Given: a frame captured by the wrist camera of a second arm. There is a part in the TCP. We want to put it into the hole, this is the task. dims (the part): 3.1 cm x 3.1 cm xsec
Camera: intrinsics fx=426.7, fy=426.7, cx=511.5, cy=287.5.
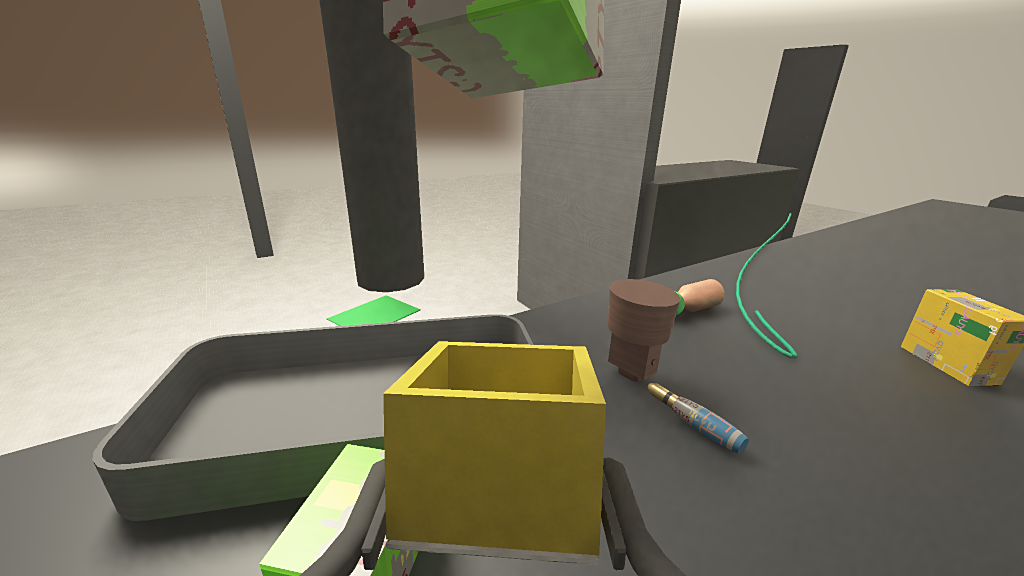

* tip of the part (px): (505, 61)

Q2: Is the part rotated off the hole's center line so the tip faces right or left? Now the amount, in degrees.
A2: right, 1 deg

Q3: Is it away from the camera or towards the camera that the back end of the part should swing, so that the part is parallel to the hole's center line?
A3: towards

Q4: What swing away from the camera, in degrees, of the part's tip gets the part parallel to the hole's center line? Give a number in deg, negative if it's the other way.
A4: 2

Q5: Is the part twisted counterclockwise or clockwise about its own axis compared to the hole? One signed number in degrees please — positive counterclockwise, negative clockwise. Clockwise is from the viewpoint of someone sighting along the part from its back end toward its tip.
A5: -17

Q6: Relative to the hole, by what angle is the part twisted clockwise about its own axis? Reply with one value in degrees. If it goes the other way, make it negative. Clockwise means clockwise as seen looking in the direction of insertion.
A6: 17

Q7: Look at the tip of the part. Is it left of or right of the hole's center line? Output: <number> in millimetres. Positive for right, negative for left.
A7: -1
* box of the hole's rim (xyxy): [407, 344, 584, 395]
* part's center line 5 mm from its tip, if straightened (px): (505, 32)

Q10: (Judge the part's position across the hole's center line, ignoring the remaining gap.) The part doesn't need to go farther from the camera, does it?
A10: Yes, it does.

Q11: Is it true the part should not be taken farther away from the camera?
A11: No
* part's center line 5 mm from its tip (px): (505, 33)
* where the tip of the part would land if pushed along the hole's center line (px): (500, 374)

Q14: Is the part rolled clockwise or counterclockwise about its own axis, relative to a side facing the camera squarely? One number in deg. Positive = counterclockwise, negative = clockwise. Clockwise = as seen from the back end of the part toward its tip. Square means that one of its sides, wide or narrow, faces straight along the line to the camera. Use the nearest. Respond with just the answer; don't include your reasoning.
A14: -23
